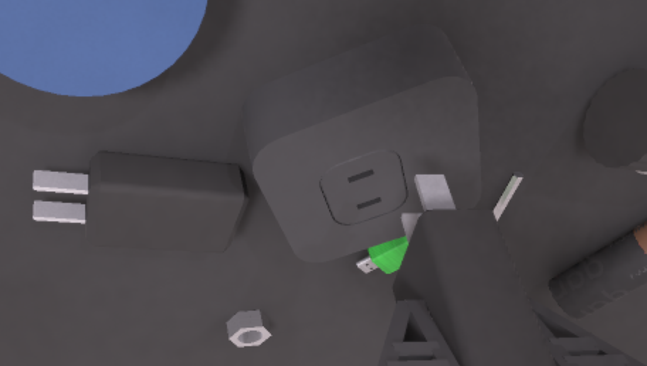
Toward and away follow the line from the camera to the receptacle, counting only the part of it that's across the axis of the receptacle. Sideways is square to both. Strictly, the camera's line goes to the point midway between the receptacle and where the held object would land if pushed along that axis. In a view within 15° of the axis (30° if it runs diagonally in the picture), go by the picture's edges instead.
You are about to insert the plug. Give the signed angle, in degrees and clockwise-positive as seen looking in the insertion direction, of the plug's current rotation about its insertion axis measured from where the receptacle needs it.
+22°

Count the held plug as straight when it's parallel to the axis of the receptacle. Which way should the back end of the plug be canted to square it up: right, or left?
It should be canted right.

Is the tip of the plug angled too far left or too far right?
Too far right

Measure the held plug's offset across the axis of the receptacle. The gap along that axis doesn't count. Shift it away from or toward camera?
Away

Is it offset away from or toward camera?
Toward

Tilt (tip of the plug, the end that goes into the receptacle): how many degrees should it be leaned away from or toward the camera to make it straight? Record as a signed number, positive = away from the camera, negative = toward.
-4°

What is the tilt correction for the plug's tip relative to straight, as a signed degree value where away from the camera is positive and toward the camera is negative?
-4°

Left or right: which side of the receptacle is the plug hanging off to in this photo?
right
